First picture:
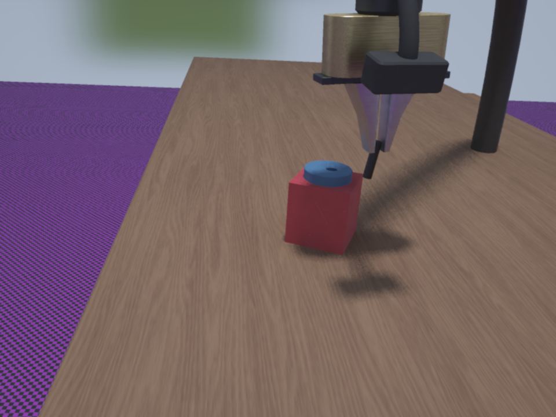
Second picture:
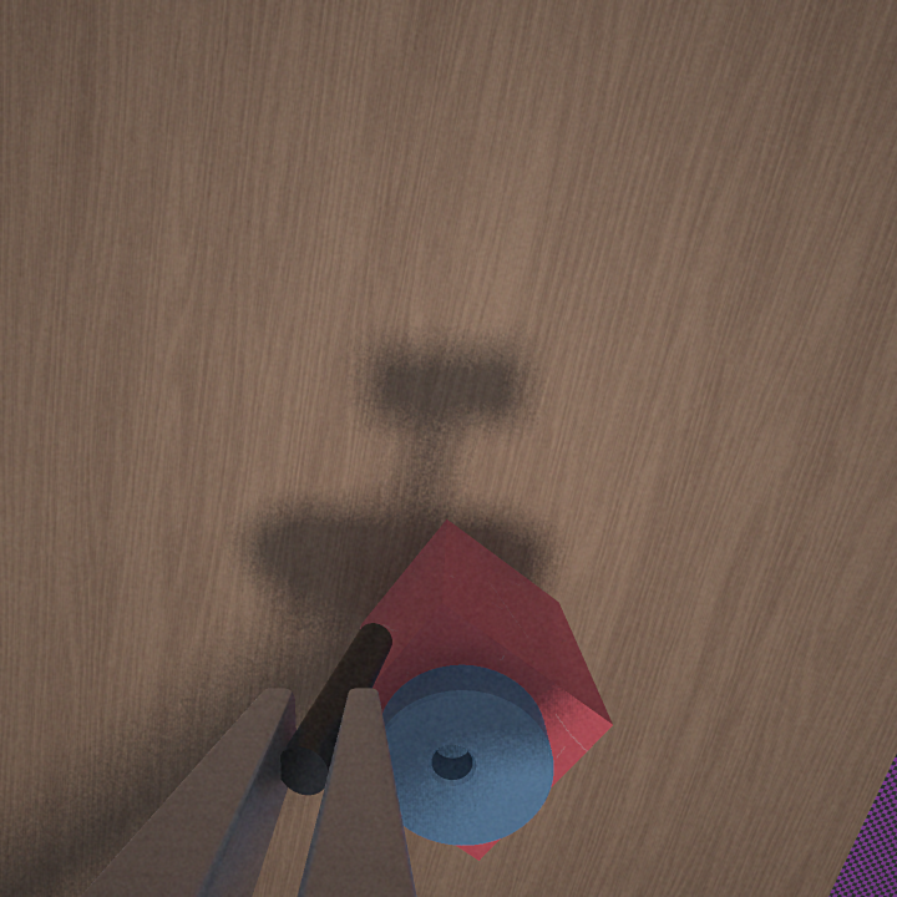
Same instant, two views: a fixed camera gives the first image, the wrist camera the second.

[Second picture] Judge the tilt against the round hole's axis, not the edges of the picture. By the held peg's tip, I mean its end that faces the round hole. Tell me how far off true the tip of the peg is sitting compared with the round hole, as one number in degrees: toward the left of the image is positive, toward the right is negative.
-8°
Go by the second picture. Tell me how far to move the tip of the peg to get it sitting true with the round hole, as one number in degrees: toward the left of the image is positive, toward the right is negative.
8°
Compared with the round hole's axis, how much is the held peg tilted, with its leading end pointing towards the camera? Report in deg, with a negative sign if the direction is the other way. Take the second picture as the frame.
-1
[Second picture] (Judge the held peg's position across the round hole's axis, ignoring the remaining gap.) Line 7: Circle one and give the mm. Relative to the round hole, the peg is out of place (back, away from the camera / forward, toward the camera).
Forward, toward the camera, 37 mm
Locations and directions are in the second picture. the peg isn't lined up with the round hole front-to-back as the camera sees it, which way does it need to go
back, away from the camera
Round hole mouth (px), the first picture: (331, 168)
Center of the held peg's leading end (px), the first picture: (367, 177)
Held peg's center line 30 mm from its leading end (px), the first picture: (375, 146)
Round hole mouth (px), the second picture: (452, 765)
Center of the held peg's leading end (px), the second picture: (374, 639)
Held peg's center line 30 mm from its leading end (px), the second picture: (317, 743)
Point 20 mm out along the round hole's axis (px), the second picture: (451, 848)
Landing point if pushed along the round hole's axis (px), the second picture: (378, 627)
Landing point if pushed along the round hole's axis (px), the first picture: (366, 182)
